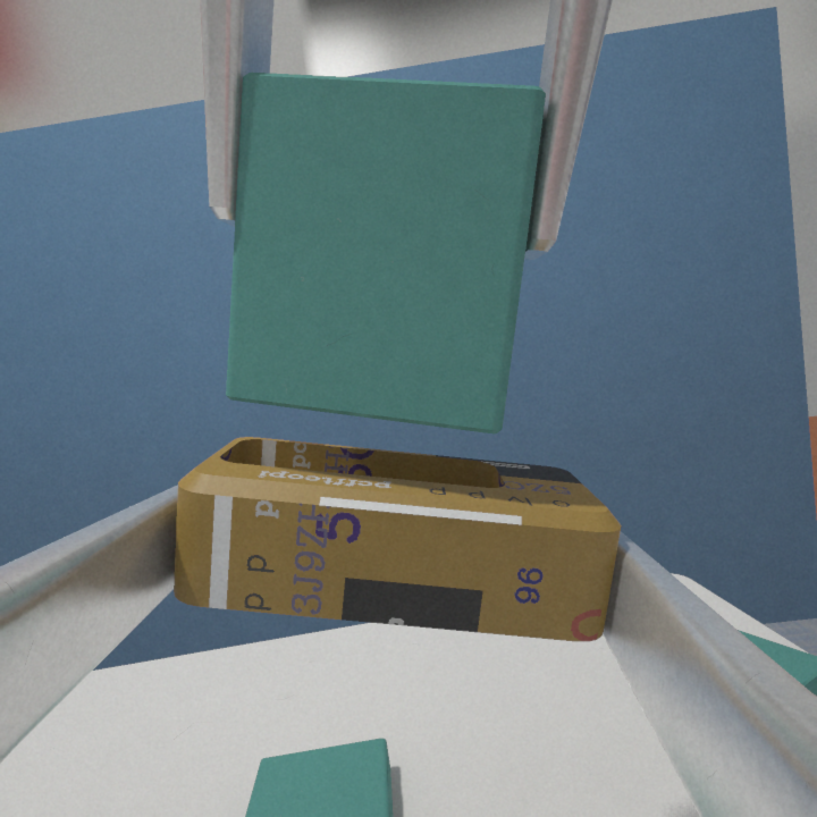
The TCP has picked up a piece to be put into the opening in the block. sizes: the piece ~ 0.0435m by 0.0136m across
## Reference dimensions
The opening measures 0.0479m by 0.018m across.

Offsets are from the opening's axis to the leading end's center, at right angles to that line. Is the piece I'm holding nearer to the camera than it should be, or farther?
It's nearer than it should be.
